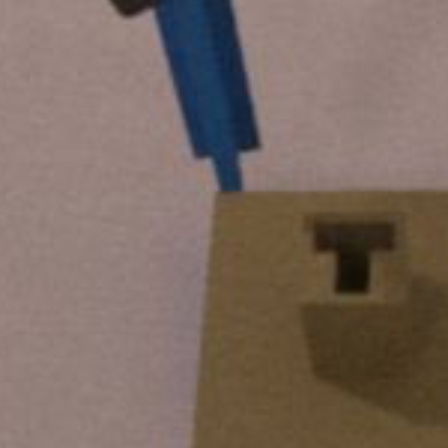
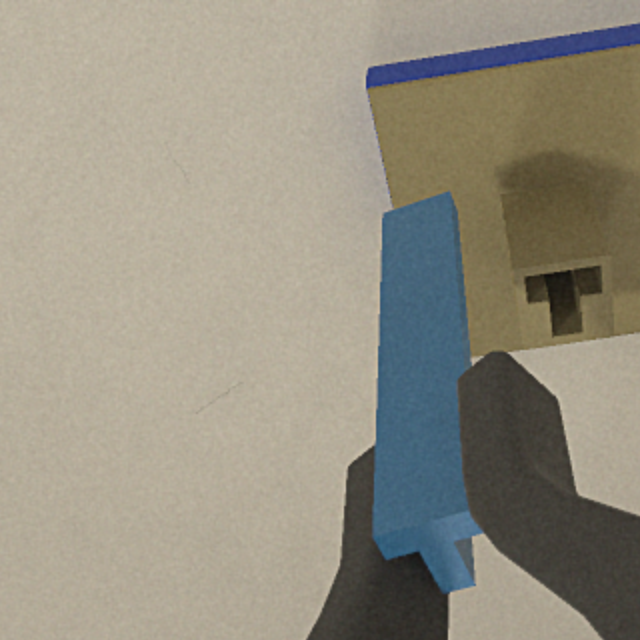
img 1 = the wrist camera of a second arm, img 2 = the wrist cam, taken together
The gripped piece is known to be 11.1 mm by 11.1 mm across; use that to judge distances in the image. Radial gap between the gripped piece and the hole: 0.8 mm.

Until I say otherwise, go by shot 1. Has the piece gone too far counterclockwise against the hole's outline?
Yes

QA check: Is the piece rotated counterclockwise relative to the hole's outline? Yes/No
Yes

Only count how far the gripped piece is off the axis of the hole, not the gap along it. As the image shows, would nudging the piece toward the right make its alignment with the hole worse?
No

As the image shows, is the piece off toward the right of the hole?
No

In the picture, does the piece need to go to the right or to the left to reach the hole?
It needs to go to the right.

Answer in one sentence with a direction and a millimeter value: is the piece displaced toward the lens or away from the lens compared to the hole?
It is displaced 21.1 mm away from the lens.

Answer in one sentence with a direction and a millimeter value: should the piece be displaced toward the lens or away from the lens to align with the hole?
It should be displaced 21.1 mm toward the lens.

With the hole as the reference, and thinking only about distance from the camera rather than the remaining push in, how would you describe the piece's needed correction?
Closer to the camera
